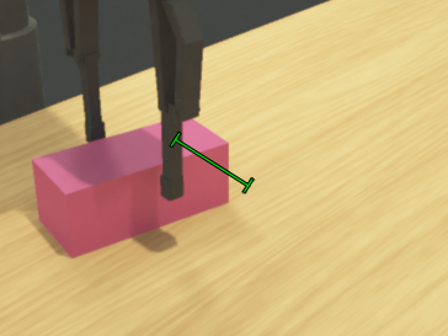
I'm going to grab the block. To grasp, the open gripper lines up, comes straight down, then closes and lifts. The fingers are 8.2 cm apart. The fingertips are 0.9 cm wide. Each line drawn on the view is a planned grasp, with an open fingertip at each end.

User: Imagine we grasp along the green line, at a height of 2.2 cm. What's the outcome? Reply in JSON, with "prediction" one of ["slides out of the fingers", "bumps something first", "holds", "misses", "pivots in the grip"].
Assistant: {"prediction": "holds"}
